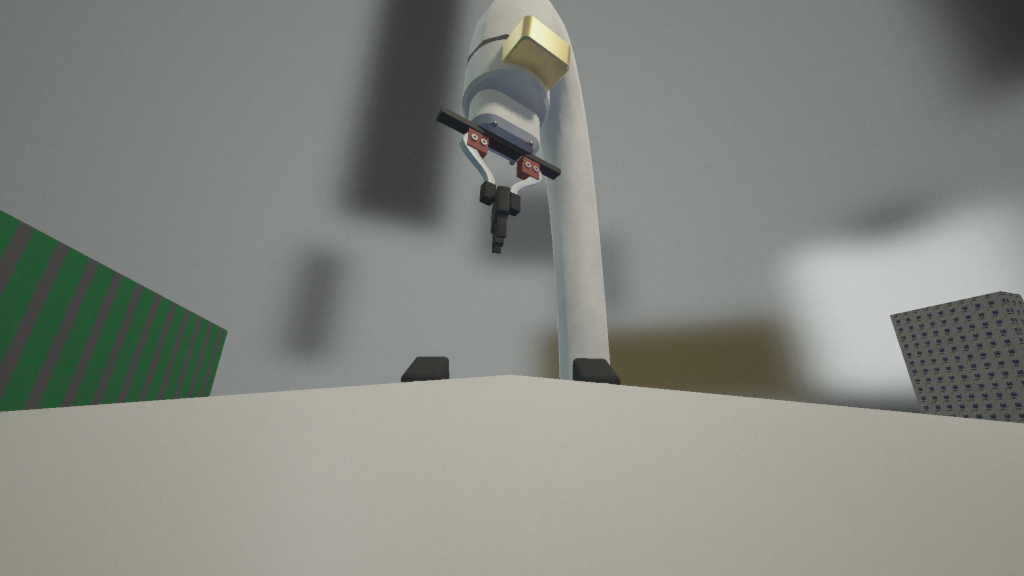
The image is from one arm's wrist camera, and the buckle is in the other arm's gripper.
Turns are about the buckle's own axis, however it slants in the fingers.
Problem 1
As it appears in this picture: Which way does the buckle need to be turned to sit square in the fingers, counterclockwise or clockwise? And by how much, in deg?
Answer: Clockwise, 24°

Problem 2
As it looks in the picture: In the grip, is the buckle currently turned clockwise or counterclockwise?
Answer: Counterclockwise
